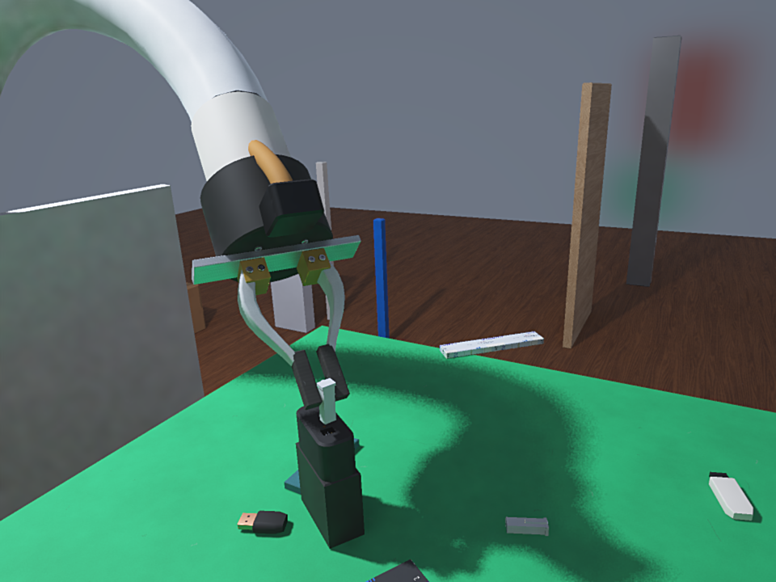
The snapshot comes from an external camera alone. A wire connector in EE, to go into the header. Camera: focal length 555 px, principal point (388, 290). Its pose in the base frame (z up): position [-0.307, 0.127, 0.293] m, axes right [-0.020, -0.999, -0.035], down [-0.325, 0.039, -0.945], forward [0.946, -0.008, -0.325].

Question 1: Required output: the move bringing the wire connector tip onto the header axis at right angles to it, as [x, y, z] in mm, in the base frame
[2.5, 1.0, 0.0]

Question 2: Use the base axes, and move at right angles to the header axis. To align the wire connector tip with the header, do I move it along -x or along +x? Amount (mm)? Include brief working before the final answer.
Move right ≈ -0.7 mm, along [0.13, -0.99, 0.00]
Move to the far side ≈ 2.6 mm, along [0.99, 0.13, 0.00]
x: -0.7 × 0.13 + 2.6 × 0.99 = 2.5 mm
=> 2.5 mm +x

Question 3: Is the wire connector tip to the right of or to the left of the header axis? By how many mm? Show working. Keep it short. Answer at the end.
Tip at (328, 420), header at (327, 431)
Gap along the axis ≈ 10.2 mm
Pushed straight in, it lands at (329, 433)
Its miss has a component of 1.1 px right
Scale that way ≈ 1.5 px/mm
Offset = 1.1 / 1.5 = 0.7 mm
=> 0.7 mm right

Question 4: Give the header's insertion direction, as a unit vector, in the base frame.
[0.00, 0.00, -1.00]

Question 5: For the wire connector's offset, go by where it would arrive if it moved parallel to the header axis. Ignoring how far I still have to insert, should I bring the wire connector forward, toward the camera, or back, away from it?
I should bring it back.

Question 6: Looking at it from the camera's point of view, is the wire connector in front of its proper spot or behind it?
front

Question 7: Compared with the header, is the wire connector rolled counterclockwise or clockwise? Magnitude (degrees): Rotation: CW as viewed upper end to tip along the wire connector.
Can't tell exactly from this view: somewhere between 3° clockwise and 31° counterclockwise. I'd look again from closer, or from another side.

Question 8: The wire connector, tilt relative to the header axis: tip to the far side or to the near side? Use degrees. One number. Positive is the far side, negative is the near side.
3

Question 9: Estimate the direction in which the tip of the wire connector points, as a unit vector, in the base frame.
[0.05, 0.03, -1.00]
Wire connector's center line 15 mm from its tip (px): (327, 400)
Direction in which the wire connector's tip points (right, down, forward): [0.00, 0.93, 0.37]
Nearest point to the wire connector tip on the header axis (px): (326, 418)
